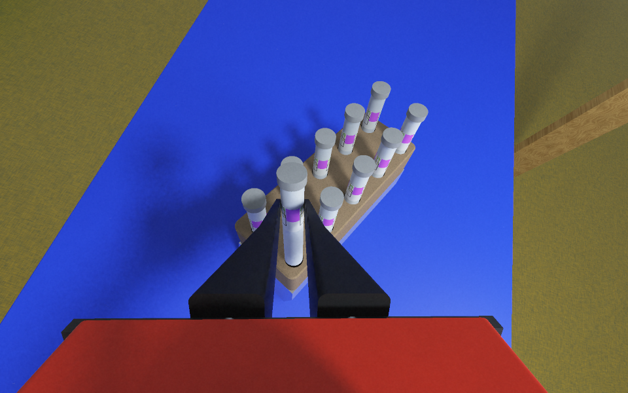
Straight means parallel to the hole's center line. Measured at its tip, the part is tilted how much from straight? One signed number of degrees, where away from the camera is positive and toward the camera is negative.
-12.1°
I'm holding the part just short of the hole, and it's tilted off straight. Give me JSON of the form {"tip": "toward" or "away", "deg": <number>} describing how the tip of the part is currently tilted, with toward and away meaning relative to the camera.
{"tip": "toward", "deg": 12.1}
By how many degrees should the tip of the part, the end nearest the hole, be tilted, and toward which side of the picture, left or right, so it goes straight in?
1.5° to the left
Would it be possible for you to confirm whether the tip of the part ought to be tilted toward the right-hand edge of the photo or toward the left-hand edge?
It ought to be tilted toward the left-hand edge.
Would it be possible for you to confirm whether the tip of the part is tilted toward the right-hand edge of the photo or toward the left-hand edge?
It is tilted toward the right-hand edge.
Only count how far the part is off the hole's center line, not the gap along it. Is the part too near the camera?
Yes
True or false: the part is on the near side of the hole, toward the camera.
True
